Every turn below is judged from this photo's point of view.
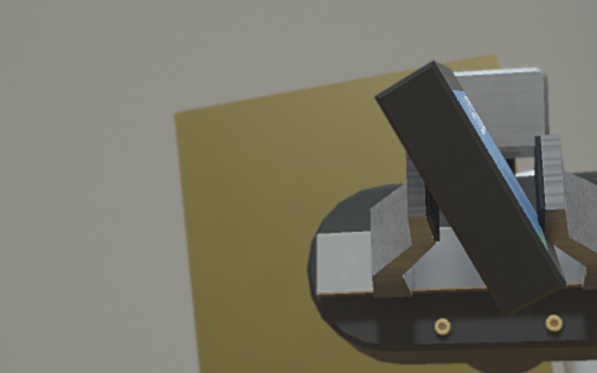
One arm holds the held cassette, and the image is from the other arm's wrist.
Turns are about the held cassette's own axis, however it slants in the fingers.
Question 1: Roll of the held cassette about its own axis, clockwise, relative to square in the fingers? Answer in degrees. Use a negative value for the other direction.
-27
